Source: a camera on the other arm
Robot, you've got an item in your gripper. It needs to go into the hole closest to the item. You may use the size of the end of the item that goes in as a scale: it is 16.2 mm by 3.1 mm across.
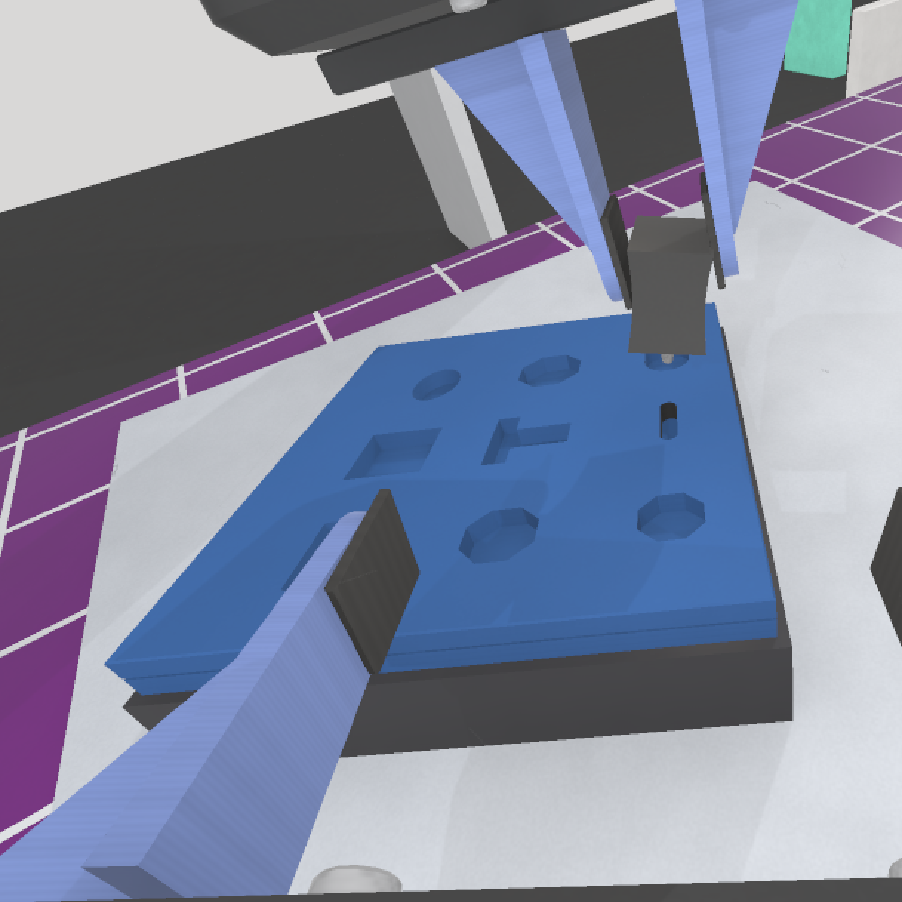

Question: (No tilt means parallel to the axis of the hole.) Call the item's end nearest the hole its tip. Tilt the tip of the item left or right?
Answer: Right
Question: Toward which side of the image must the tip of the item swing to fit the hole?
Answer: Right
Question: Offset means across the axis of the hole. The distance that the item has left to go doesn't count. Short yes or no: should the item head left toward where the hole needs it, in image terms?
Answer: Yes
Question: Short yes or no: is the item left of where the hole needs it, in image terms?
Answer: No
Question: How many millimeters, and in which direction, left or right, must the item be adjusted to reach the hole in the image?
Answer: 2 mm, left
